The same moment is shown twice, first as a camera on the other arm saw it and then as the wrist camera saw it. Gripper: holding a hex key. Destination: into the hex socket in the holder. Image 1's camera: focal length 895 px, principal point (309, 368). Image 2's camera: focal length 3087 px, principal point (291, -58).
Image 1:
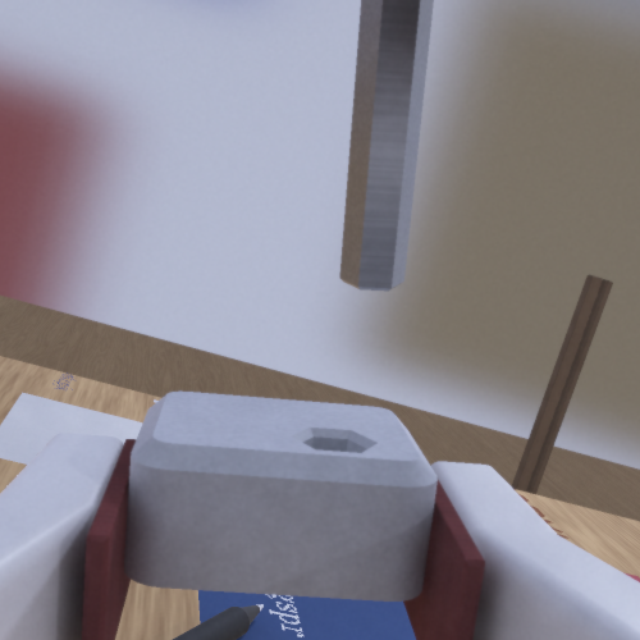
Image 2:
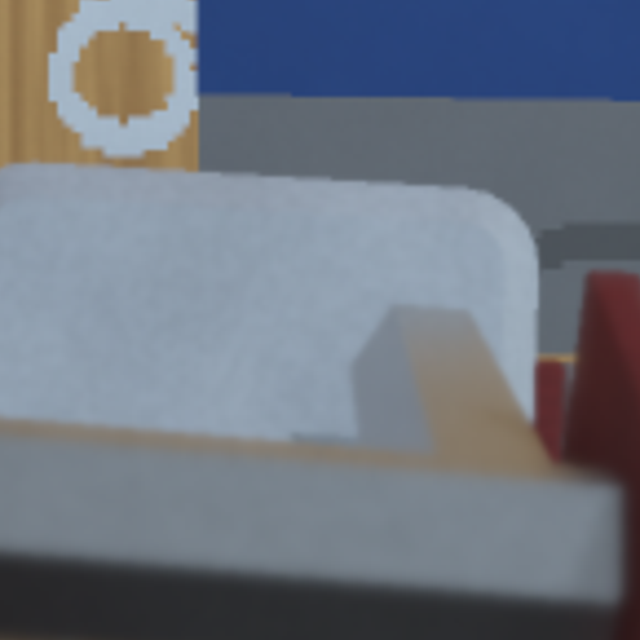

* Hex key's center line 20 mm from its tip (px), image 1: (386, 120)
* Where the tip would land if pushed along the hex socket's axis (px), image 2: (395, 384)
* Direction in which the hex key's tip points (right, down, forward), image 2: [0.01, 0.02, 1.00]
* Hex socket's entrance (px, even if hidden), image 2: (330, 514)
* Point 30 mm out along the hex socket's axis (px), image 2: (369, 516)
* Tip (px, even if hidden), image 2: (425, 371)
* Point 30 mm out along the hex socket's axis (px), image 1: (362, 189)
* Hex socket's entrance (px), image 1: (334, 439)
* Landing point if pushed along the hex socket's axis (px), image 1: (355, 423)
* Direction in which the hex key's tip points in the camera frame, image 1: [-0.06, 0.93, 0.37]
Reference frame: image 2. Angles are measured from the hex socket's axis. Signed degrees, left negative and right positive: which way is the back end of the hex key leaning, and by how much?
-3°
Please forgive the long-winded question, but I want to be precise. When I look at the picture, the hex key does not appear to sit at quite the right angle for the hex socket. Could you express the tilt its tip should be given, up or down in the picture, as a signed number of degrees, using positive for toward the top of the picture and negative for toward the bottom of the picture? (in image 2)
-9°
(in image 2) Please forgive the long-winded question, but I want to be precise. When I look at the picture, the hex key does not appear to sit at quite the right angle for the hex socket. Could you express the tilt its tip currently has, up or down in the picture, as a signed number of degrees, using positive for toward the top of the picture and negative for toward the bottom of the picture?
+9°
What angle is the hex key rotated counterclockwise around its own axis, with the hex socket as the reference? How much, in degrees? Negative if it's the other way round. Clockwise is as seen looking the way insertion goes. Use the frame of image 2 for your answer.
-1
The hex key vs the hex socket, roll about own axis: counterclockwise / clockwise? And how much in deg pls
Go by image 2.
Clockwise, 1°
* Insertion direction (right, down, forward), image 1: [-0.10, 0.97, 0.21]
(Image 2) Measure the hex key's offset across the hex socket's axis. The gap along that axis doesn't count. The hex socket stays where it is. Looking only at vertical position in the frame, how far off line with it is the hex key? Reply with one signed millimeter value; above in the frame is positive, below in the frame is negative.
+7.7 mm
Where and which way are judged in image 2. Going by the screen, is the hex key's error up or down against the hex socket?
The error is up on the screen.
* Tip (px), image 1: (371, 283)
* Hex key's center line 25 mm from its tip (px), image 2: (445, 434)
